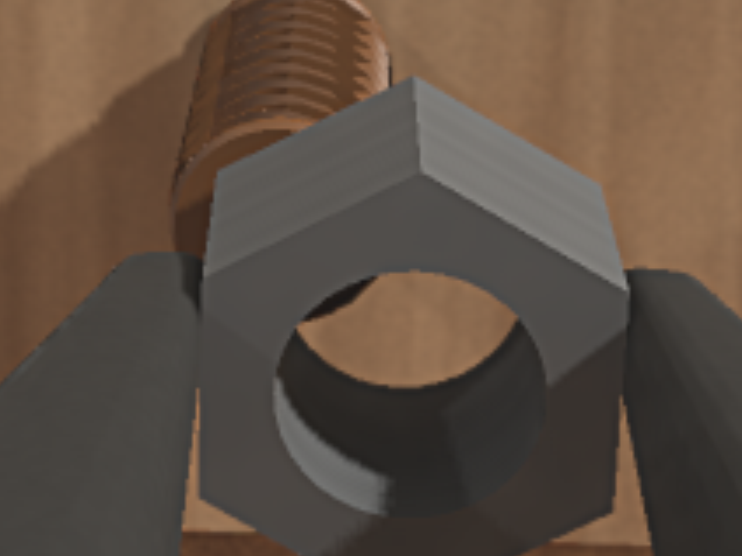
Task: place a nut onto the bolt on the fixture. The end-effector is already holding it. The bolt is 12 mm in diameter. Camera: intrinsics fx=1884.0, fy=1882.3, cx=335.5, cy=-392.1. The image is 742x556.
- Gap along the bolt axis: 1.7 mm
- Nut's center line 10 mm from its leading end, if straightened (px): [405, 394]
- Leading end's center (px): [404, 276]

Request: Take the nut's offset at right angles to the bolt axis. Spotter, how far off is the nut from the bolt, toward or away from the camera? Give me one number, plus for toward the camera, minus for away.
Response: -1.4 mm

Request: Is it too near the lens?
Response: No
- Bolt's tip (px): [279, 226]
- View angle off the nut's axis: 31°
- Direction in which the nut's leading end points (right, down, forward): [0.01, -0.19, 0.98]
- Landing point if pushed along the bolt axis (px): [403, 258]
